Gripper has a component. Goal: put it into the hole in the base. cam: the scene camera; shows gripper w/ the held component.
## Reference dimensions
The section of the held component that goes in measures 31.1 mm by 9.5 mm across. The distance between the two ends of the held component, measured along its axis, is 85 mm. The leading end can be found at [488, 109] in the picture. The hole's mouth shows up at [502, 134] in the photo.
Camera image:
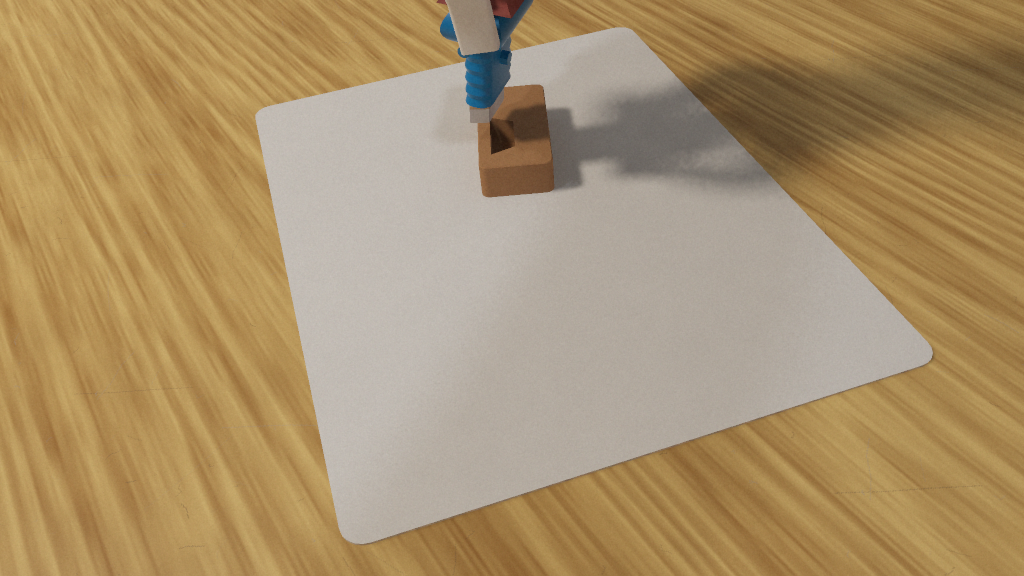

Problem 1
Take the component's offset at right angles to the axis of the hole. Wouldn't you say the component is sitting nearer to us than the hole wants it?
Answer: No
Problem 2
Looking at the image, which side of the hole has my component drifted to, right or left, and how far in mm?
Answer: Left, 6 mm
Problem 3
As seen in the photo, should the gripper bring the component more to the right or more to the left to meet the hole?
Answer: It should bring it more to the right.
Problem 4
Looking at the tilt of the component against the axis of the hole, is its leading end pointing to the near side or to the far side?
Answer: far side
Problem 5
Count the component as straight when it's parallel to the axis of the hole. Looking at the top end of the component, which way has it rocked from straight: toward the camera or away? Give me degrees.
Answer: Toward the camera, 5°
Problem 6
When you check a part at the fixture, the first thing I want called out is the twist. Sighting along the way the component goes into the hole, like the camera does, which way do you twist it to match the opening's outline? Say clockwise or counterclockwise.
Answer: counterclockwise
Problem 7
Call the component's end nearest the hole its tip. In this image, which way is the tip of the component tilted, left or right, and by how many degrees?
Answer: Left, 5 degrees
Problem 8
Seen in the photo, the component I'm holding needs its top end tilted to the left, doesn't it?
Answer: Yes
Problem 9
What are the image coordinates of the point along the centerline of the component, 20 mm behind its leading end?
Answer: [488, 78]
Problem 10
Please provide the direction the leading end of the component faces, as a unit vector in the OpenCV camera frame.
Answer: [-0.02, 0.69, 0.73]
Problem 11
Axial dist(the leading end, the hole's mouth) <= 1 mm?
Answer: no
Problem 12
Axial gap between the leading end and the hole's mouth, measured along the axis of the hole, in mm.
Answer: 12 mm
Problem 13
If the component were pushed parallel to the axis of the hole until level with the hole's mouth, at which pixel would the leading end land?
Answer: [490, 128]
